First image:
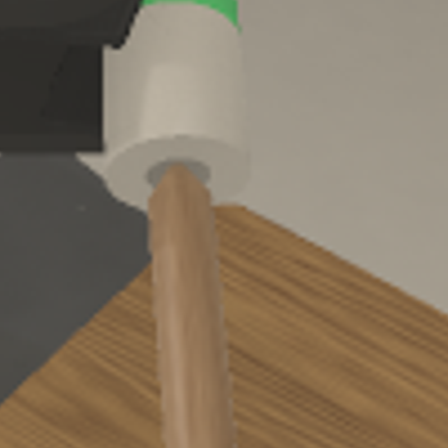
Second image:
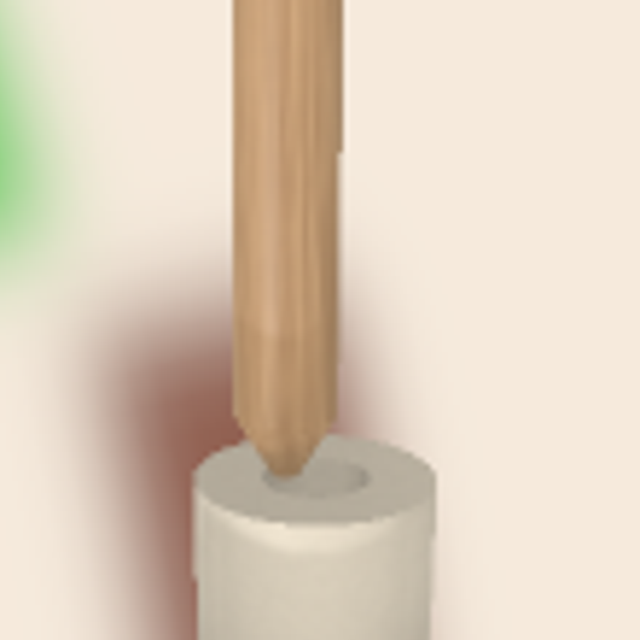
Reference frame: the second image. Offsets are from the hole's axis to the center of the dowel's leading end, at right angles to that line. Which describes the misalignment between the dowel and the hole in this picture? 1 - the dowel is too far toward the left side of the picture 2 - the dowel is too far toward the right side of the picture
1
